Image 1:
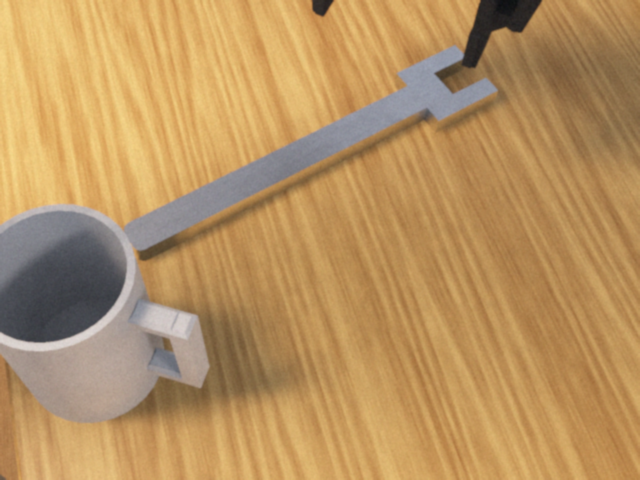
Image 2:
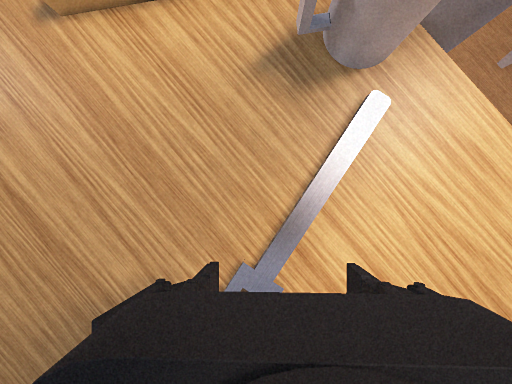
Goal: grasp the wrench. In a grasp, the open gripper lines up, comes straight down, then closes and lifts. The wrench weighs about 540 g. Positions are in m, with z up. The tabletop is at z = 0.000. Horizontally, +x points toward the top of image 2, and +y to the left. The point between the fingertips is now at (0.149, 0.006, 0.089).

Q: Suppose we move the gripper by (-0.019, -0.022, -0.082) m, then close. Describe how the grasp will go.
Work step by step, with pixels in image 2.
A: Open fingertips: (258, 266) and (341, 267)
Their height above the table: 0.007 m
Way in: a finger hits the wrench at (254, 276).
Answer: A finger hits the wrench on the way in.

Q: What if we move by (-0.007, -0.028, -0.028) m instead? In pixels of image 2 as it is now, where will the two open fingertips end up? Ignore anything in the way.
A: (264, 273) and (373, 275)

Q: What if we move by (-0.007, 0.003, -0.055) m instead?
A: (227, 262) and (320, 263)

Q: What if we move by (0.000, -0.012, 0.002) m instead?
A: (237, 279) and (366, 281)

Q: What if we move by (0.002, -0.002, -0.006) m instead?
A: (223, 272) and (345, 273)

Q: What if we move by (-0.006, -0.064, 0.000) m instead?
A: (322, 289) and (453, 291)

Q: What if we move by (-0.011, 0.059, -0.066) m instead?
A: (168, 262) and (254, 263)

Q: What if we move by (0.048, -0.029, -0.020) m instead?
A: (265, 199) and (380, 199)

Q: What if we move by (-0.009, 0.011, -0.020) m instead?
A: (208, 279) and (319, 281)
